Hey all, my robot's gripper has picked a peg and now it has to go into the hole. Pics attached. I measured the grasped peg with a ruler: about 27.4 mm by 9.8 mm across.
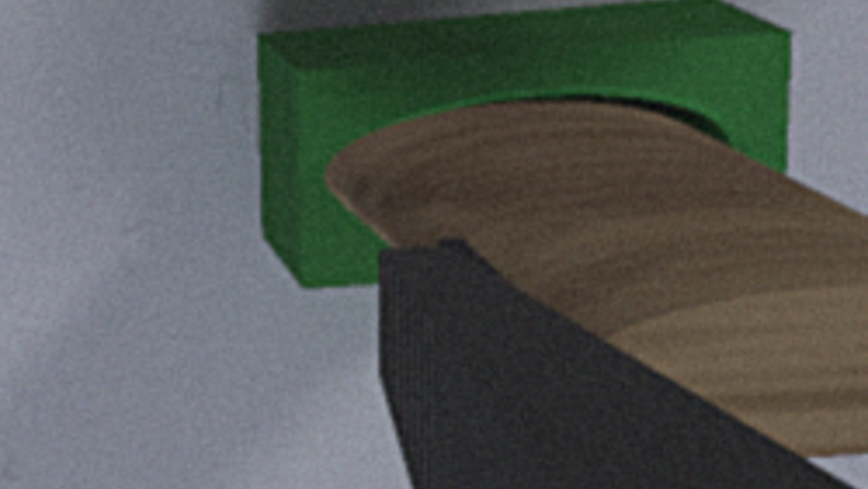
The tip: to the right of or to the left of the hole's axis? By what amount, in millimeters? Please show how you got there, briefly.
Tip at x=512, y=164, hole at x=540, y=164
Gap along the axis ≈ 5.6 mm
Pushed straight in, it lands at x=488, y=146
Its miss has a component of 54.1 px to the left
Scale that way ≈ 13.37 px/mm
Offset = 54.1 / 13.37 = 4.0 mm
=> 4.0 mm left

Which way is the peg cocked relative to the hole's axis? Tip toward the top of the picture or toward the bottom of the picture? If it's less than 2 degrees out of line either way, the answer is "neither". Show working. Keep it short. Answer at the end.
Tip at x=512, y=164
50 mm back along its center line: x=821, y=366
If it were straight, that would be at x=816, y=403
The difference has a component of 37.3 px toward the top of the picture
At about 17.22 px/mm, that's 37.3 / 17.22 = 2.2 mm
Its back end leans asin(2.2 / 50) = 3° that way, so its tip points toward the bottom of the picture
=> down

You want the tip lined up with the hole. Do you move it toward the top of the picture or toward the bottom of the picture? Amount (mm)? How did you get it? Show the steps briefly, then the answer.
Tip at x=512, y=164, hole at x=540, y=164
Gap along the axis ≈ 5.6 mm
Pushed straight in, it lands at x=488, y=146
Its miss has a component of 16.9 px toward the top of the picture
Scale that way ≈ 12.26 px/mm
Offset = 16.9 / 12.26 = 1.4 mm
=> 1.4 mm down

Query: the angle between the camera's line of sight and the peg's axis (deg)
22

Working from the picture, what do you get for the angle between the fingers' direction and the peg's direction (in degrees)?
2
